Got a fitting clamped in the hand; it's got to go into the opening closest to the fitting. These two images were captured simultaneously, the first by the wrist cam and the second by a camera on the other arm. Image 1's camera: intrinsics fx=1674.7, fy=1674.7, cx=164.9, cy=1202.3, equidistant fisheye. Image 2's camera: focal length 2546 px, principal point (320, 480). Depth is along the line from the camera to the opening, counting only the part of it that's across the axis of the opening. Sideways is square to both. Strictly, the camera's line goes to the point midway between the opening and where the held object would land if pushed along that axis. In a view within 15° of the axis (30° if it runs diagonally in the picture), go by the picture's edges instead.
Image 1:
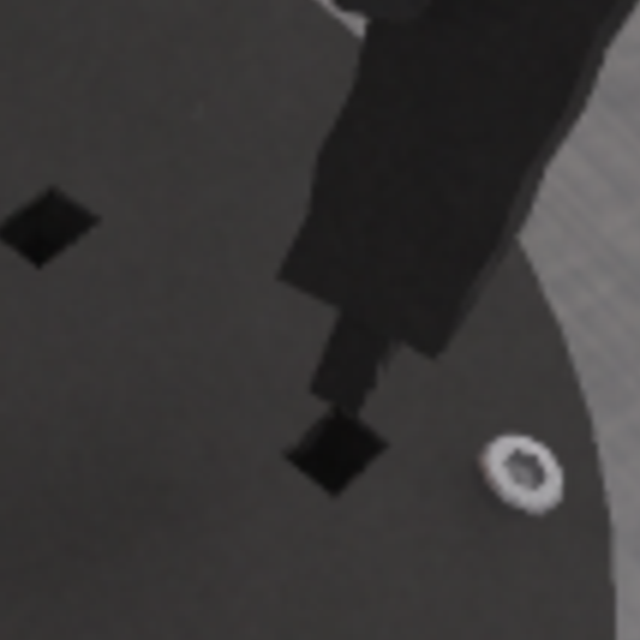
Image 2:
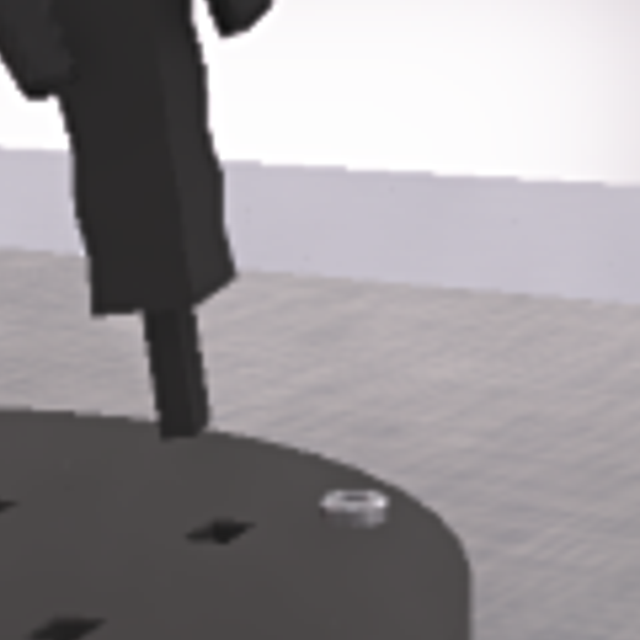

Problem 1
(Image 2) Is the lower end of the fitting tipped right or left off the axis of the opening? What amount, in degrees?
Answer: Right, 5.9°
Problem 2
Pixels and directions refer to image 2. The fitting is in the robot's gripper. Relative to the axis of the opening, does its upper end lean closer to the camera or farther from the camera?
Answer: Farther
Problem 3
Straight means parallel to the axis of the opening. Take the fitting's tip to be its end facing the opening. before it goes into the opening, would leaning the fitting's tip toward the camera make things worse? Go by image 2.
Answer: yes
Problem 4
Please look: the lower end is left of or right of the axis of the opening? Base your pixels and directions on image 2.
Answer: Left
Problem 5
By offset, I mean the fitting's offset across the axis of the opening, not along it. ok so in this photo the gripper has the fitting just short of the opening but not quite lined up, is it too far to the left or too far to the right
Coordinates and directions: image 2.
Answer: too far to the left
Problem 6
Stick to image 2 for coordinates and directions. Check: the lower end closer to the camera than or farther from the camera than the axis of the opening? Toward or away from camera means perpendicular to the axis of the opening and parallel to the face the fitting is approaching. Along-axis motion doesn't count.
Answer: Closer
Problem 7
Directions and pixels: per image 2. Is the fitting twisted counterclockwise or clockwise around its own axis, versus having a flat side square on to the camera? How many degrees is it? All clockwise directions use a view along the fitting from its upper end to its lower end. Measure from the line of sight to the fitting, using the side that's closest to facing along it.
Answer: Can't tell exactly from this view: somewhere between 47.0° clockwise and 6.0° clockwise. A closer look or another angle would help.
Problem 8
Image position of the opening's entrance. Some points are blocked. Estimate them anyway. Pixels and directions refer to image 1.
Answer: (336, 449)
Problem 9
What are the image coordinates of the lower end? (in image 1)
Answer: (349, 378)
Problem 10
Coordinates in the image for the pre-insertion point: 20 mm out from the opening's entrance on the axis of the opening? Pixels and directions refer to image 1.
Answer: (454, 277)
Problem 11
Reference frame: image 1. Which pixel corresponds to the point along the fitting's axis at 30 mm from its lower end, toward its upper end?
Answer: (506, 22)
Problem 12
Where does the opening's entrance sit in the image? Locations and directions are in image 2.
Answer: (219, 531)
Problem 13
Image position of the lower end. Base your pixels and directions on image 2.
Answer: (186, 431)
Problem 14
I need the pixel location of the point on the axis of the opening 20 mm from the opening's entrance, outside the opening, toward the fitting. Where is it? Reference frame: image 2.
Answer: (210, 323)
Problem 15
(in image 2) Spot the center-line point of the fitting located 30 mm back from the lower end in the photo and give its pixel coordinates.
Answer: (137, 107)
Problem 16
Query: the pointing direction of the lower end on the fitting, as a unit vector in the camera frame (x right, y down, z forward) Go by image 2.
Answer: [0.13, 0.96, 0.23]
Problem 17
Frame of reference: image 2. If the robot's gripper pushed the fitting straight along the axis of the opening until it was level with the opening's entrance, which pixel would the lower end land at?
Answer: (191, 539)
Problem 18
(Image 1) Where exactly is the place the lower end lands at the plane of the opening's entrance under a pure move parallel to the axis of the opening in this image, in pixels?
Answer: (294, 463)
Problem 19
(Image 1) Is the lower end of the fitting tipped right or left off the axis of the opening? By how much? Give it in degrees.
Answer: Right, 6.2°
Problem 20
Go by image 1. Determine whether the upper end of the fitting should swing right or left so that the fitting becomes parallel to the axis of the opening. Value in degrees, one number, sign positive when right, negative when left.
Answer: 6.2
